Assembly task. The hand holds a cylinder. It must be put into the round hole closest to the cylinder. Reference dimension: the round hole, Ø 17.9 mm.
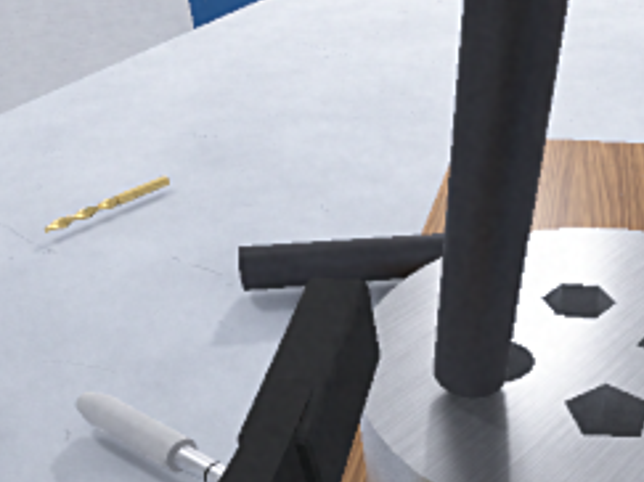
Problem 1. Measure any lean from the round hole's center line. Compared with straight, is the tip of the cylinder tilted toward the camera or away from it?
The tip is tilted 7° away from the camera.
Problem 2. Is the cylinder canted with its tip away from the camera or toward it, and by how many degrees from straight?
Tip away from the camera, 7°
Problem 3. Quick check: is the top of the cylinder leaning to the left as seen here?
No.
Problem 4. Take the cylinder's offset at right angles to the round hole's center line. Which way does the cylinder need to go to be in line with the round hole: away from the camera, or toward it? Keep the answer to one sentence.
It needs to go away from the camera.
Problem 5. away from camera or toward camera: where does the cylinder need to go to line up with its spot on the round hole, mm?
away from camera, 9 mm
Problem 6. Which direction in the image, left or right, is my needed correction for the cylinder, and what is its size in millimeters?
Right, 6 mm
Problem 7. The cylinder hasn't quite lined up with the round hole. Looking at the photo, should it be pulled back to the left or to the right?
It should be pulled back to the right.
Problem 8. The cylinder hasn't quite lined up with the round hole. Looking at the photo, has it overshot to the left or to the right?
It has overshot to the left.
